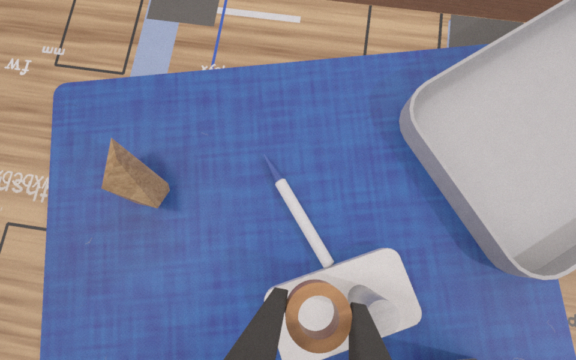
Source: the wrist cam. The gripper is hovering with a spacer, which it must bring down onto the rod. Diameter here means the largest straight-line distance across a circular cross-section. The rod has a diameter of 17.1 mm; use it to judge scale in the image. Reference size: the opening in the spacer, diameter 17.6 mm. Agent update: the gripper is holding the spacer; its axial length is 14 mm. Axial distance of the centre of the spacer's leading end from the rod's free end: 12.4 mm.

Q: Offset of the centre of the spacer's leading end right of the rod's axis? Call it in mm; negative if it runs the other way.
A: -34

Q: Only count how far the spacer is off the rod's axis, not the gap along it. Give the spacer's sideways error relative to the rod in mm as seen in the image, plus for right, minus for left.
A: -34 mm

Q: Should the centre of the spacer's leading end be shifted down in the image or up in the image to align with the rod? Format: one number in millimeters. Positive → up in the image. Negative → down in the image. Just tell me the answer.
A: -5

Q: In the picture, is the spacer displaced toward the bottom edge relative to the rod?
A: No

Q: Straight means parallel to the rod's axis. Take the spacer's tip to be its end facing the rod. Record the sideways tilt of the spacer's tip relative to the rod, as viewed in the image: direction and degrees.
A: Left, 3°

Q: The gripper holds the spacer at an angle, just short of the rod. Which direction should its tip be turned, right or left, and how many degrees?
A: Right, 3 degrees

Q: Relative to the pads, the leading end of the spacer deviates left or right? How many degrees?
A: Left, 4°
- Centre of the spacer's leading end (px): (315, 310)
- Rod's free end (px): (383, 317)
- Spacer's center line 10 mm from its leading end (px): (317, 315)
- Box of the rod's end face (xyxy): [366, 299, 400, 335]
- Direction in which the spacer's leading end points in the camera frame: [-0.03, 0.19, 0.98]
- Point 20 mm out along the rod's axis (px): (395, 327)
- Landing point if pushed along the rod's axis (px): (313, 305)
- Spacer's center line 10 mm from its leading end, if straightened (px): (316, 315)
